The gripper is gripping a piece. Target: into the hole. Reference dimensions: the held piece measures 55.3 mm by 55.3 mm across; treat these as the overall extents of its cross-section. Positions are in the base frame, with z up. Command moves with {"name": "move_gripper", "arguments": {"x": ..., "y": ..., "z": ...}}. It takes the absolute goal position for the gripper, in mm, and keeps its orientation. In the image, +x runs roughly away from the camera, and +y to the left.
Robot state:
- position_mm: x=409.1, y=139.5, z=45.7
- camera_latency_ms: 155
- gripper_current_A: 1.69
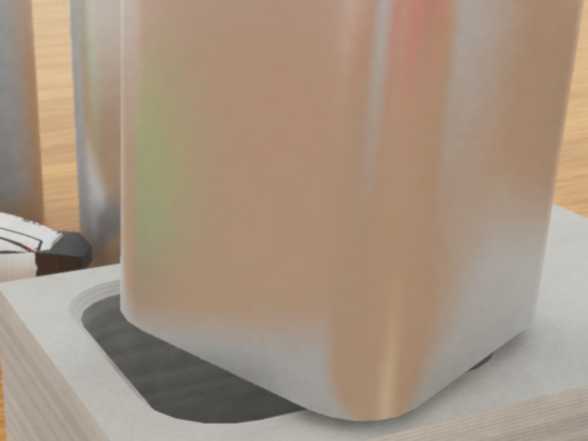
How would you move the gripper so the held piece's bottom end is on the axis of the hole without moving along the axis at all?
{"name": "move_gripper", "arguments": {"x": 412.7, "y": 149.0, "z": 45.7}}

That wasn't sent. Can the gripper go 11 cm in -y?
{"name": "move_gripper", "arguments": {"x": 409.1, "y": 29.5, "z": 45.7}}
